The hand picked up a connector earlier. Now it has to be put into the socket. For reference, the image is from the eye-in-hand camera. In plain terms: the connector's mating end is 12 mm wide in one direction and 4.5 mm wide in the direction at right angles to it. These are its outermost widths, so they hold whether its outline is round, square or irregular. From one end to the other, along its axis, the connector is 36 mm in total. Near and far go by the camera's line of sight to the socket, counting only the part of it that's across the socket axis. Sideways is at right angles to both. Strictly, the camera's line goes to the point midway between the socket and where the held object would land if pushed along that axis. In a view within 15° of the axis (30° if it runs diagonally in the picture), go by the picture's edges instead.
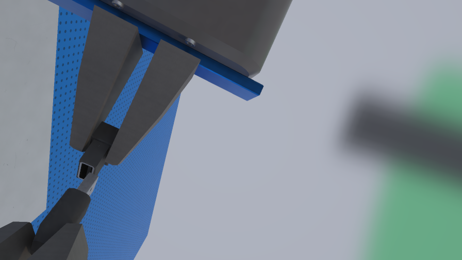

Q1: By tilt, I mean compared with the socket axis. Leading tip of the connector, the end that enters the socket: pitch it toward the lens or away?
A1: Toward the lens
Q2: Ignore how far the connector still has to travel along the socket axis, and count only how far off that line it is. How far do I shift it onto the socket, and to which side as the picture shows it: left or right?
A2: 4.2 mm to the left
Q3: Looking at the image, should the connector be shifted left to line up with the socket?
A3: Yes
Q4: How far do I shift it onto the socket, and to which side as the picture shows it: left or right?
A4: 4.2 mm to the left
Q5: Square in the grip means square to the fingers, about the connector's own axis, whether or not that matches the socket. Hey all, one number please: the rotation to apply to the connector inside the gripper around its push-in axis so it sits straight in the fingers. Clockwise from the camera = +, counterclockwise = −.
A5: -28°
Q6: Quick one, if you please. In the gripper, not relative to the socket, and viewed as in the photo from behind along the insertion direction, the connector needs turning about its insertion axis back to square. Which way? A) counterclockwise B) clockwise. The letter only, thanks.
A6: A
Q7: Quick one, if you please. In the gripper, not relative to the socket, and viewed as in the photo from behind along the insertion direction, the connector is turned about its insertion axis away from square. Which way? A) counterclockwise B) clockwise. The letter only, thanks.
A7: B
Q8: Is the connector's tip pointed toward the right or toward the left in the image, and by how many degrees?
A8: Toward the right, 3°
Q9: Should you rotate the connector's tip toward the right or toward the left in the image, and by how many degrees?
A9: Toward the left, 3°
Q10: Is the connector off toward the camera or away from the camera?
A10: away from the camera
